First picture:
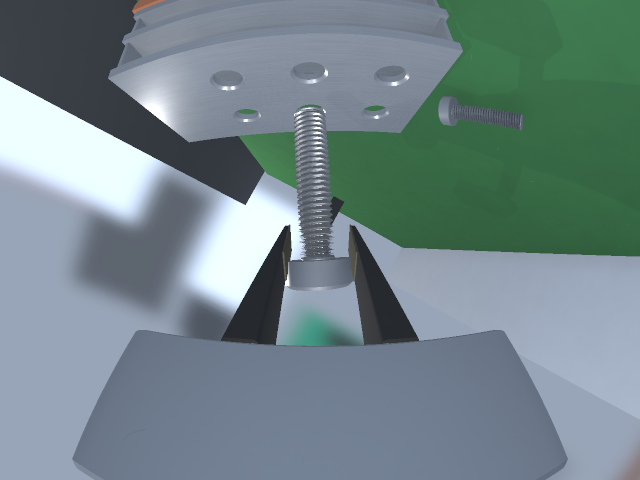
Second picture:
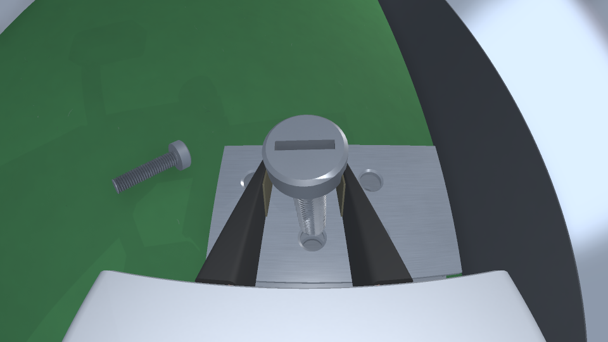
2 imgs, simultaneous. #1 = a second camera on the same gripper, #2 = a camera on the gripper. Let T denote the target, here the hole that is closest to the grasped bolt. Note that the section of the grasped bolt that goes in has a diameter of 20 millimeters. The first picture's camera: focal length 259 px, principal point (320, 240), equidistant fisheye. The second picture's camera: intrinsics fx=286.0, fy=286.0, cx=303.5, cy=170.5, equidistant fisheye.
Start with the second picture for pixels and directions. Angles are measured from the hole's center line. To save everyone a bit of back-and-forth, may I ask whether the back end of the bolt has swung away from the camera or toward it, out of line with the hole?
Toward

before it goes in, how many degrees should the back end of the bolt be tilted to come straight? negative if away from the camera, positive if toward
-2°

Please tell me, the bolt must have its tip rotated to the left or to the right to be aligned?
To the left.

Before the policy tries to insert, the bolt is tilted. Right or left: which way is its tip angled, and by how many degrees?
Right, 2 degrees

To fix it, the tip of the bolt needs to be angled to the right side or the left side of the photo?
It needs to be angled to the left side.
